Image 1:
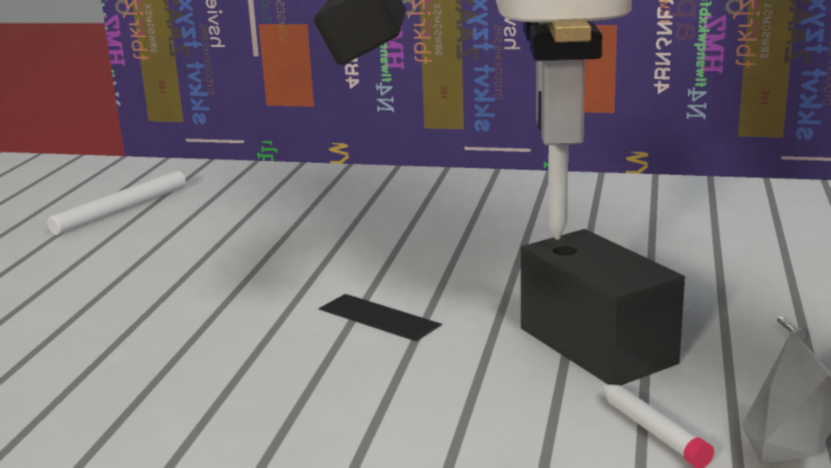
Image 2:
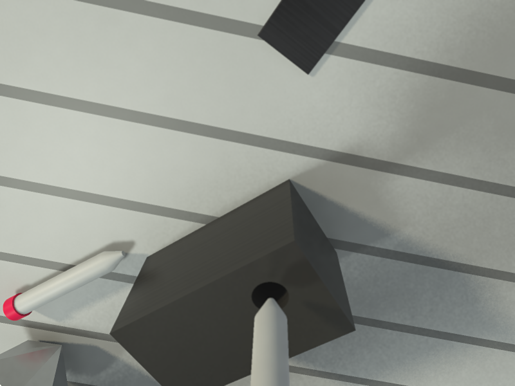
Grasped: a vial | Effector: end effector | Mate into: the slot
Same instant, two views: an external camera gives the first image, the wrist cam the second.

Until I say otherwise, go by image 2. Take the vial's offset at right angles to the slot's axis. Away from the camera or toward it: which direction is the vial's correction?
Away from the camera.
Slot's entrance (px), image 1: (564, 250)
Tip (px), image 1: (557, 238)
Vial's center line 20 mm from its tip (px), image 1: (557, 199)
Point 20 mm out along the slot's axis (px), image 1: (565, 211)
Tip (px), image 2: (270, 301)
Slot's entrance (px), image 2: (270, 297)
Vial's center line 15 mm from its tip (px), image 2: (270, 339)
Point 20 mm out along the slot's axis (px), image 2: (269, 346)
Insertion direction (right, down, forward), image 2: [0.04, -0.43, 0.90]
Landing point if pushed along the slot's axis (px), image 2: (271, 287)
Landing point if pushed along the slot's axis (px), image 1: (557, 250)
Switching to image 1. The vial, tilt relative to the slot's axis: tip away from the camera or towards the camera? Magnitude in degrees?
0 degrees
